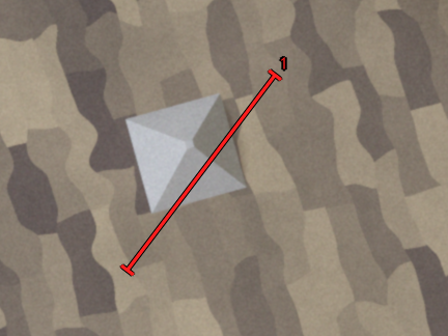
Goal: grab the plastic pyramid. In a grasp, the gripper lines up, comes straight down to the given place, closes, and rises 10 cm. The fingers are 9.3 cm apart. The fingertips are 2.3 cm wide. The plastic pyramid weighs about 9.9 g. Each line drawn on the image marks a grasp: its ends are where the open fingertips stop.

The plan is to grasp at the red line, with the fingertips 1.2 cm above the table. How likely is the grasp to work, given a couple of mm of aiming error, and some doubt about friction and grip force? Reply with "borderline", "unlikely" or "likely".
unlikely
